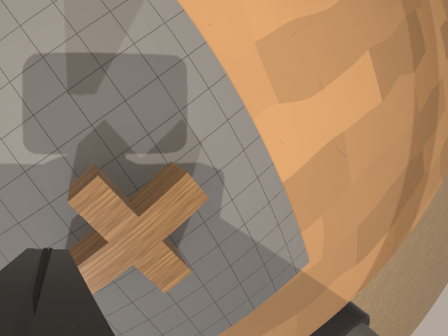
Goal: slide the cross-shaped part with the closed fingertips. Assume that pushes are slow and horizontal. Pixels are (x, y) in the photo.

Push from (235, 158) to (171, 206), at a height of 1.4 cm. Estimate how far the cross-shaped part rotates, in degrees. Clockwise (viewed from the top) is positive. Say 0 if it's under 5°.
0
